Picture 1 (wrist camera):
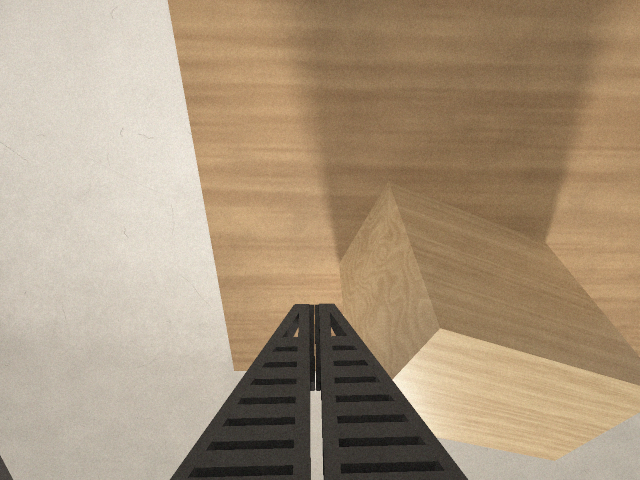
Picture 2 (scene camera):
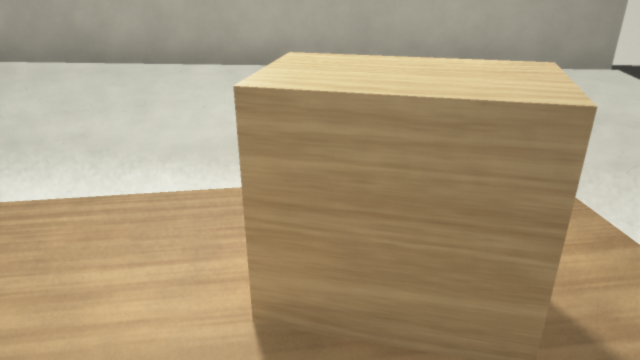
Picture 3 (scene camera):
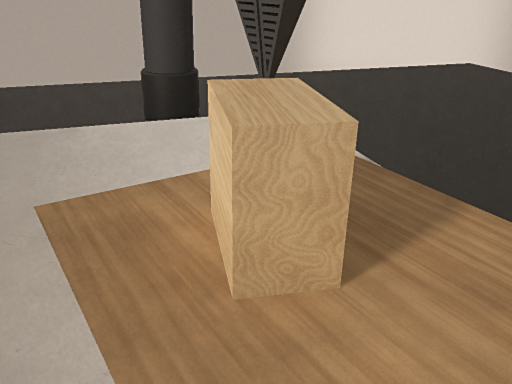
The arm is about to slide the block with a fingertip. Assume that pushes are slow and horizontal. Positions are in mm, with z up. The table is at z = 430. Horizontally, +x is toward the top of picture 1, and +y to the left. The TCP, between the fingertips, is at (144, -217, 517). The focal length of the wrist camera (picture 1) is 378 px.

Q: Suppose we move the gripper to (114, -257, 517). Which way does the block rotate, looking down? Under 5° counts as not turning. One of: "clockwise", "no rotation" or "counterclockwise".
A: no rotation

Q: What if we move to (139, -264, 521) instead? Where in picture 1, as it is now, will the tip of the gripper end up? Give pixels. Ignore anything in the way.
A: (463, 326)

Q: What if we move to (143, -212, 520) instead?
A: (296, 318)
